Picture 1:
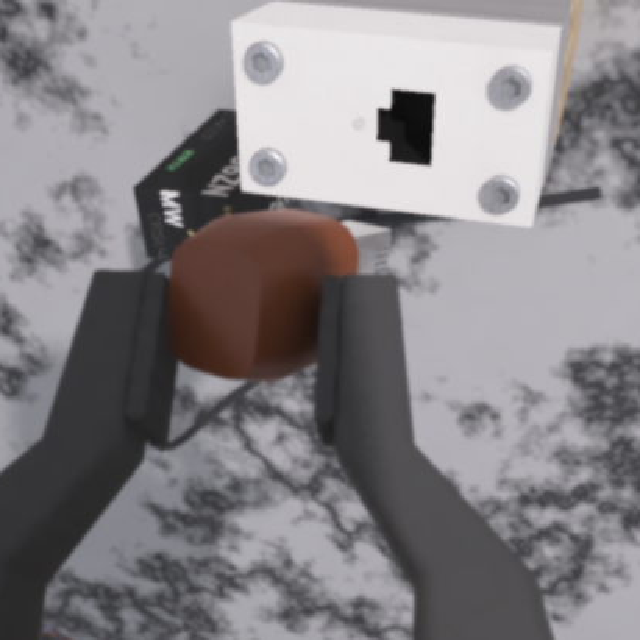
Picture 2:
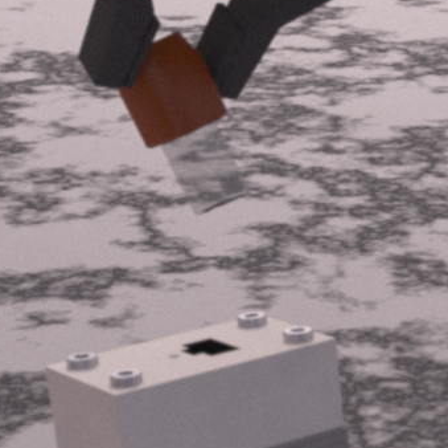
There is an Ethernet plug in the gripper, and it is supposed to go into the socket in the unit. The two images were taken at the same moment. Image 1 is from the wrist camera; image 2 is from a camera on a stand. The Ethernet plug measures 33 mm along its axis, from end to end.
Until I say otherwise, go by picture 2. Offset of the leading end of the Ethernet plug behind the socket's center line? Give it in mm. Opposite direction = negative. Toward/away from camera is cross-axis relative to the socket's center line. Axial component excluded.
-8.0

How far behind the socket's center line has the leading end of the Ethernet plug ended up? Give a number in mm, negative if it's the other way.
-8.0

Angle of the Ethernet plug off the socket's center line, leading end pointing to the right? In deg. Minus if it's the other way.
20

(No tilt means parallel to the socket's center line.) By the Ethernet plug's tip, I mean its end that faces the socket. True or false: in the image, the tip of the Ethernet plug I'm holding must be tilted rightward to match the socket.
False

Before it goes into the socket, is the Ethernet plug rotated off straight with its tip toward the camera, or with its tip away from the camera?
It's rotated with its tip toward the camera.

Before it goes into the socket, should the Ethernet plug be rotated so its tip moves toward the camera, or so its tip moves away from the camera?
It should be rotated so its tip moves away from the camera.
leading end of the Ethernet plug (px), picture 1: (365, 266)
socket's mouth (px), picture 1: (411, 128)
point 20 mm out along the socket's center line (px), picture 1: (381, 170)
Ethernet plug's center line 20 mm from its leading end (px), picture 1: (283, 290)
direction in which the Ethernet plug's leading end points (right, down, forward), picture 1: [0.42, -0.18, 0.89]
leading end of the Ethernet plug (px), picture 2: (223, 202)
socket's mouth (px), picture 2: (210, 347)
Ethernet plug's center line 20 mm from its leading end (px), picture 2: (176, 108)
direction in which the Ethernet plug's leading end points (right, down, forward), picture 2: [0.39, 0.87, 0.30]
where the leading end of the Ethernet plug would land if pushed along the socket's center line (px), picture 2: (240, 355)
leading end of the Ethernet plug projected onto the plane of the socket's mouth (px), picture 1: (414, 185)
